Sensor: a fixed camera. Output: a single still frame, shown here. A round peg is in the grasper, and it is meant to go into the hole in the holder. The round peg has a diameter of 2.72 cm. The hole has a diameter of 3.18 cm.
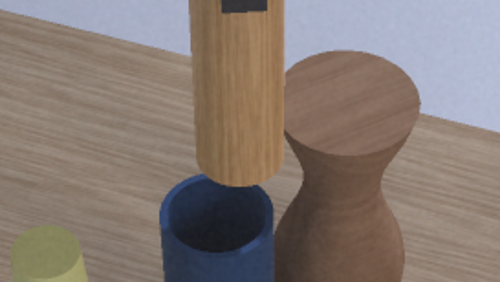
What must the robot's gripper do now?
Tilt the round peg's rear end 3° toward the camera, pivoting on its lower end. Shift the round peg 7.8 mm left and 5.4 mm toward the camera. Then slide it straight in.
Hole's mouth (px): (216, 214)
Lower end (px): (240, 160)
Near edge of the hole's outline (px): (217, 252)
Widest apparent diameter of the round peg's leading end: 74 px
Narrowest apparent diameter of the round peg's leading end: 52 px
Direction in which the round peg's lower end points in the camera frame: [-0.01, 0.60, 0.80]
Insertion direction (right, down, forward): [-0.01, 0.56, 0.83]
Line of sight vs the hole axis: 42°
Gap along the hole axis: 18.9 mm
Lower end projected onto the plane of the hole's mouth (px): (240, 201)
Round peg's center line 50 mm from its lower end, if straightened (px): (238, 38)
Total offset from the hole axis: 9.4 mm
